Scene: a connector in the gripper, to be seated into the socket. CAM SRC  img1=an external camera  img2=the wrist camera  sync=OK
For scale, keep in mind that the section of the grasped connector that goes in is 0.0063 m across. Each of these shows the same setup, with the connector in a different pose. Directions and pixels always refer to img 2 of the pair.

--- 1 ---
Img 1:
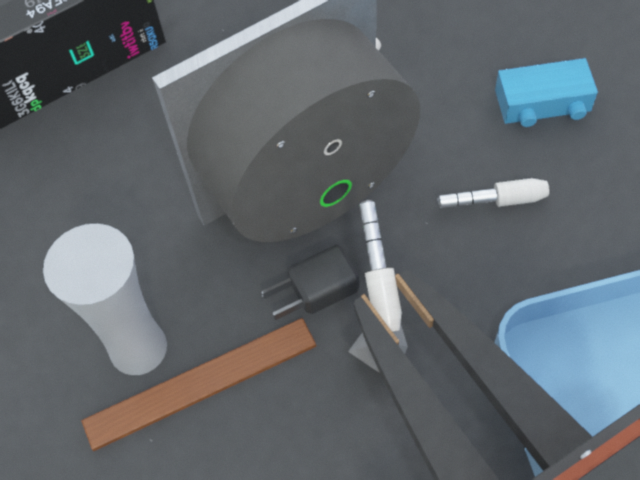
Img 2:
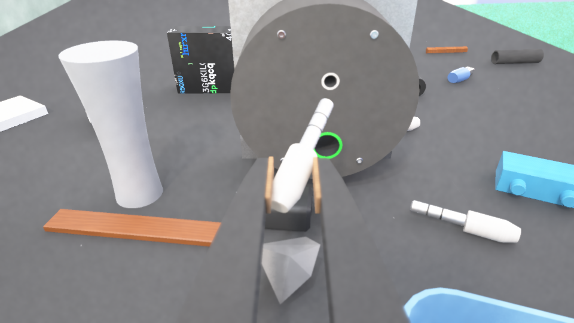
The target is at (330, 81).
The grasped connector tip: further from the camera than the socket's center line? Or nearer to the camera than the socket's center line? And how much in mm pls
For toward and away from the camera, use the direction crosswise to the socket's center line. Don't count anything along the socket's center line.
4 mm nearer

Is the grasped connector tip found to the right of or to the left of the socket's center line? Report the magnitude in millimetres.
3 mm left

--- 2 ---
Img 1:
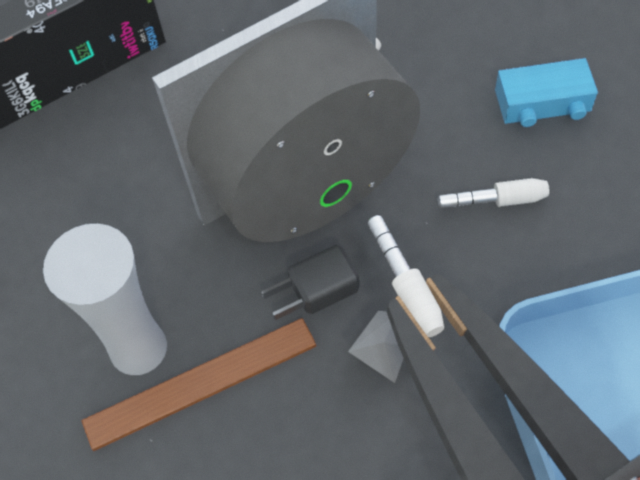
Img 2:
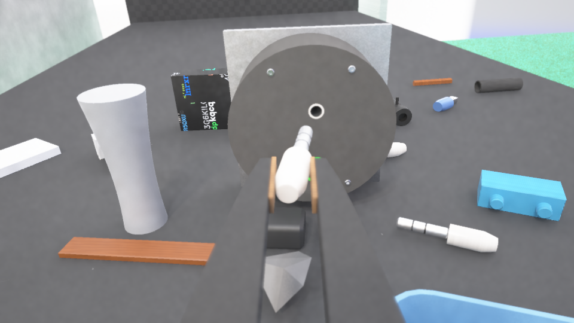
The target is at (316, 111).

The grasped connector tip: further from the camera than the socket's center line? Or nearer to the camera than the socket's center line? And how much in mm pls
7 mm nearer

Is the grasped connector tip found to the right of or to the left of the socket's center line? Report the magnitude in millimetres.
7 mm left

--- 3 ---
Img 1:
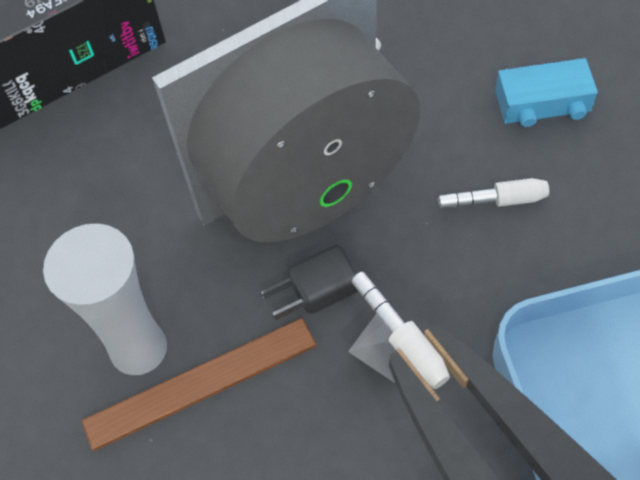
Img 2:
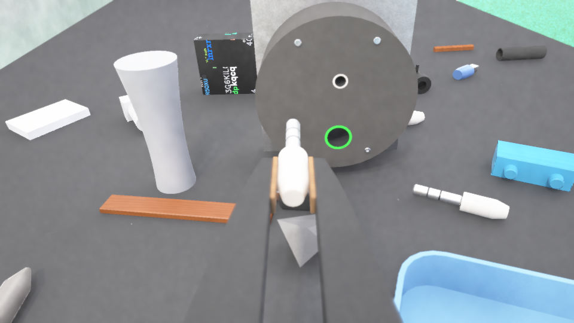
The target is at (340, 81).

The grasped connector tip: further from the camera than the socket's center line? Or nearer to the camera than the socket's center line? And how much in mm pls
5 mm nearer

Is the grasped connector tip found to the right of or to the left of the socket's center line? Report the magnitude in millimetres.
27 mm left

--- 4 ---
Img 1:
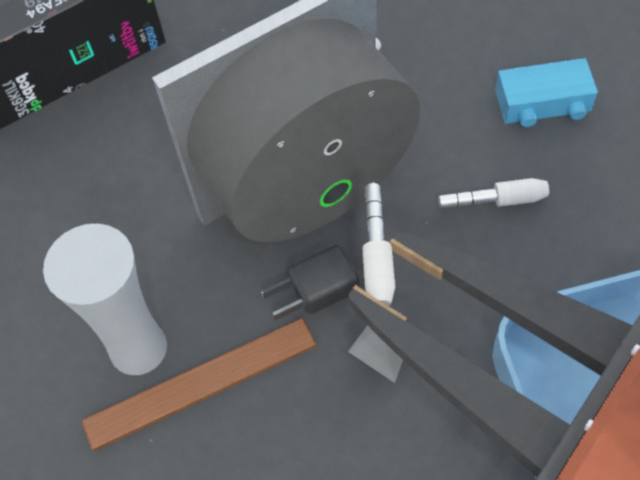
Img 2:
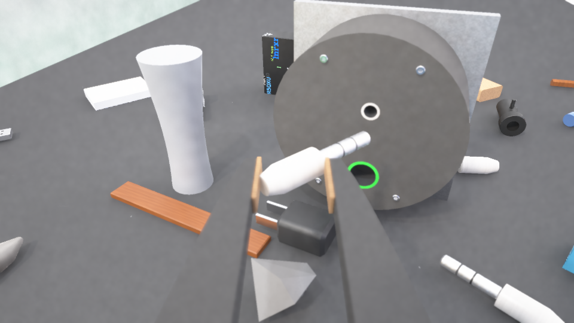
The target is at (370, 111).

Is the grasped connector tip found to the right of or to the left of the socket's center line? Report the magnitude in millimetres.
3 mm right

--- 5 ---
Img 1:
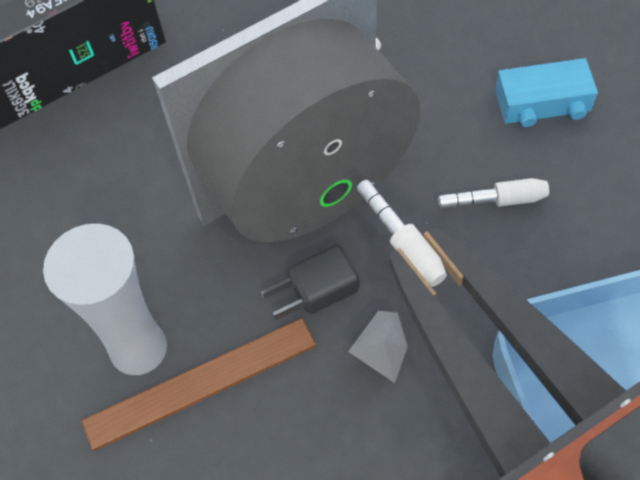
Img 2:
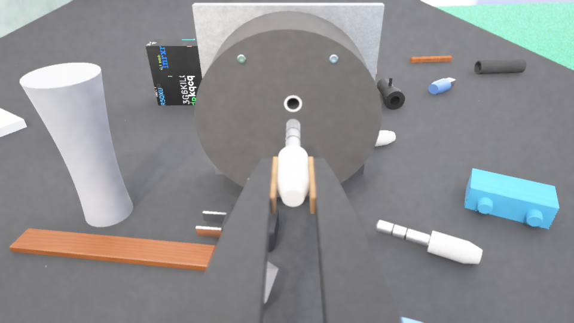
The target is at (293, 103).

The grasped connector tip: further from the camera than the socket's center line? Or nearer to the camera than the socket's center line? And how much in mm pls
0 mm

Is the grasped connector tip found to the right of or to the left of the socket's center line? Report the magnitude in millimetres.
0 mm

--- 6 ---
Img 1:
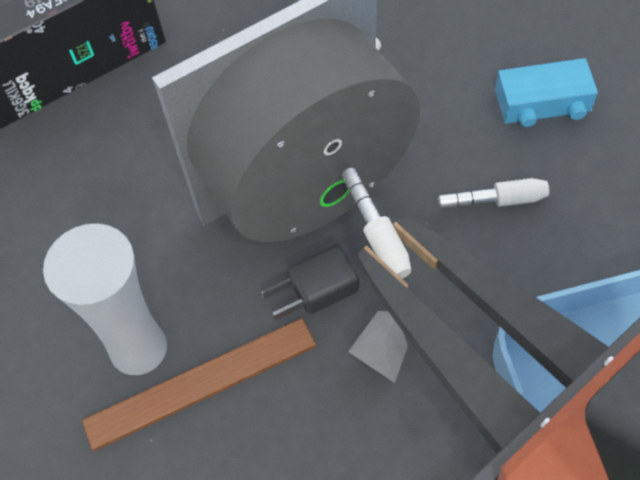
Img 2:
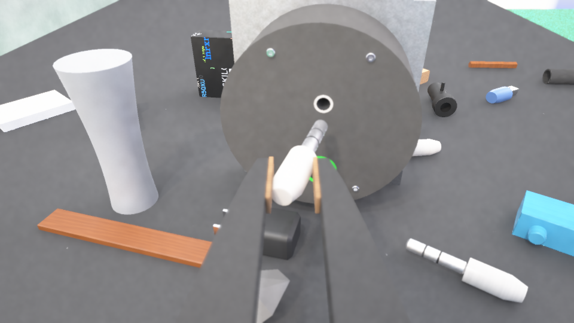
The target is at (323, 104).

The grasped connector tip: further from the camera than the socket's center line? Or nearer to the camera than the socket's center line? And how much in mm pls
6 mm further

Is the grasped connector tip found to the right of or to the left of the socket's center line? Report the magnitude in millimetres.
1 mm right
